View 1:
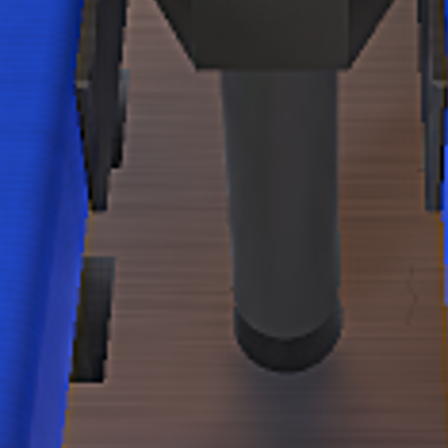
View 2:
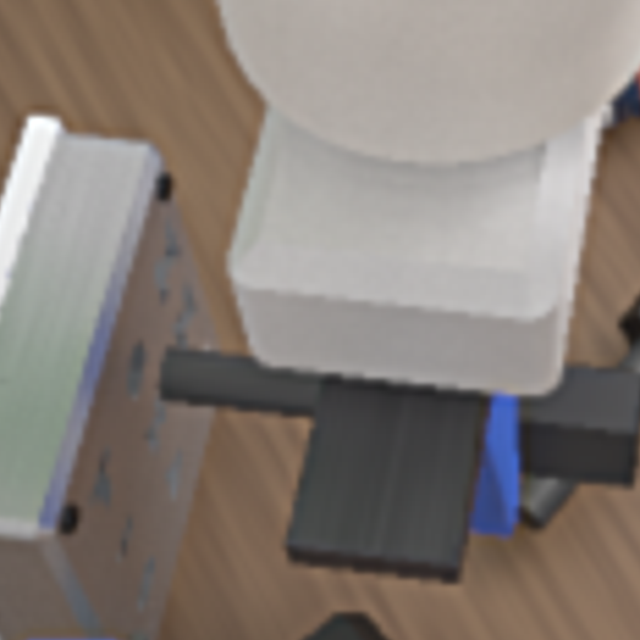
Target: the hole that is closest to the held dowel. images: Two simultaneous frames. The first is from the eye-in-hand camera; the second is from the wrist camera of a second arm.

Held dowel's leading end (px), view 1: (286, 285)
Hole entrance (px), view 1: (287, 317)
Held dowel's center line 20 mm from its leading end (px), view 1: (281, 138)
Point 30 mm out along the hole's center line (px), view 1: (281, 97)
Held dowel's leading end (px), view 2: (166, 373)
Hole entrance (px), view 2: (136, 370)
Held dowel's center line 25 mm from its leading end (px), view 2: (325, 392)
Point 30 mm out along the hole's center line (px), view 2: (326, 393)
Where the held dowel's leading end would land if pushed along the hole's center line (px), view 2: (136, 370)
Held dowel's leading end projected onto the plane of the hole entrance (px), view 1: (287, 317)
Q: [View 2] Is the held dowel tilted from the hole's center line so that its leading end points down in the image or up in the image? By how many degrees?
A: 0°
